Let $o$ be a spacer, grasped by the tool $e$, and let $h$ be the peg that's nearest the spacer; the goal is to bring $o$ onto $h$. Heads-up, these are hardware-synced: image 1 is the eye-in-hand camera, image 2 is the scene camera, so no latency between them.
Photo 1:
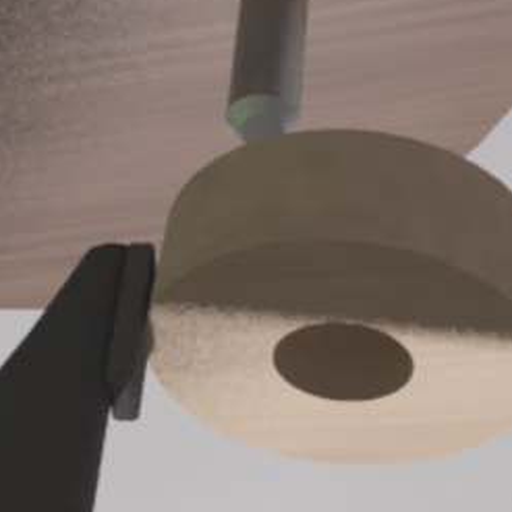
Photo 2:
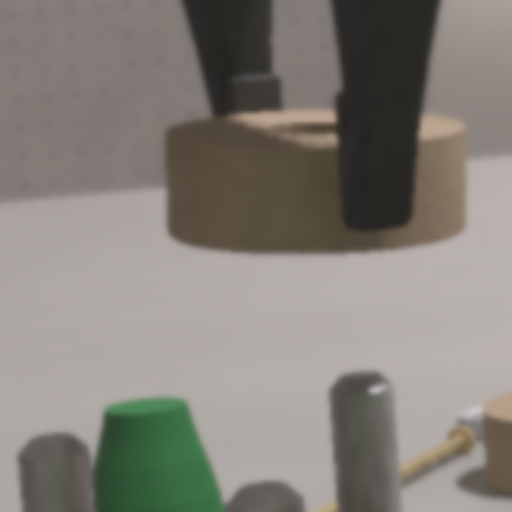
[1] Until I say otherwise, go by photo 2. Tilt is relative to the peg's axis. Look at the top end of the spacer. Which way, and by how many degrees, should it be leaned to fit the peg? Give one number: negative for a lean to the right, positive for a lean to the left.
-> +3°

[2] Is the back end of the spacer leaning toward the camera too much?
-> Yes

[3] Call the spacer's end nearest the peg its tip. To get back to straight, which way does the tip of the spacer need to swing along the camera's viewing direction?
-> Toward the camera

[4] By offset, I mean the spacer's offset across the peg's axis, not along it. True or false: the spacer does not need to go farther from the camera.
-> True

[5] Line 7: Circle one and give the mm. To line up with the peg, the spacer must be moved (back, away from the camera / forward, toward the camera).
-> Forward, toward the camera, 8.3 mm
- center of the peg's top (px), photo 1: (261, 131)
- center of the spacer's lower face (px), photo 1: (353, 253)
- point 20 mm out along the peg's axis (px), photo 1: (245, 299)
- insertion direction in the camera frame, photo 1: [0.03, -0.72, 0.69]
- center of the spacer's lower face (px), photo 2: (317, 230)
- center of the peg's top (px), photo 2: (360, 374)
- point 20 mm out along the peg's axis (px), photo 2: (347, 190)
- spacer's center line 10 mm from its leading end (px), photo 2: (316, 140)
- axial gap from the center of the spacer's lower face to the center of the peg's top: 1.49 cm
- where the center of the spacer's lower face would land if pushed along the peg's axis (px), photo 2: (327, 363)
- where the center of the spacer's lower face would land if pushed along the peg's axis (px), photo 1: (357, 132)

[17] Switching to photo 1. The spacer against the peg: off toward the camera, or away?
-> toward the camera

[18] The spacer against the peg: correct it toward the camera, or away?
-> away
